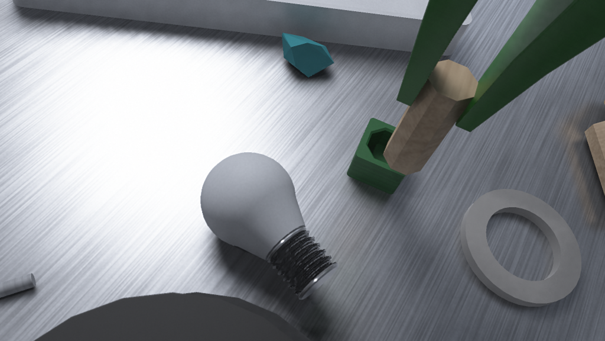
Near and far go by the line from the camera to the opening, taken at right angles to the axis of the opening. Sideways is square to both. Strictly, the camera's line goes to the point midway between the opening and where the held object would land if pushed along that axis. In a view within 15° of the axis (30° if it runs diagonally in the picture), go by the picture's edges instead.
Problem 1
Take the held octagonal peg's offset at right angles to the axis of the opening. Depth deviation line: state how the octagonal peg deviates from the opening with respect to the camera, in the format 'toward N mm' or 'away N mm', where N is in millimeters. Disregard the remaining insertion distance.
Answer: toward 9 mm
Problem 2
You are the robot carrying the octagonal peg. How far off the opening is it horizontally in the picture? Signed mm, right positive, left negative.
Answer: +7 mm
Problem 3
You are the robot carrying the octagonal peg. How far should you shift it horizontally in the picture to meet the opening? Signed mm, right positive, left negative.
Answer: -7 mm
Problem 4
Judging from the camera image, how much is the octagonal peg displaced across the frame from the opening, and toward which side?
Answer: 7 mm toward the right
